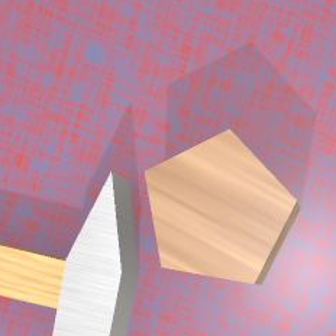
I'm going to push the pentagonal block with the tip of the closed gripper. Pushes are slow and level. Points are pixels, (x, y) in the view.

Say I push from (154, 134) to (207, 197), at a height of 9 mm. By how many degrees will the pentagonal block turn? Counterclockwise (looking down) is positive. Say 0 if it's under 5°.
0
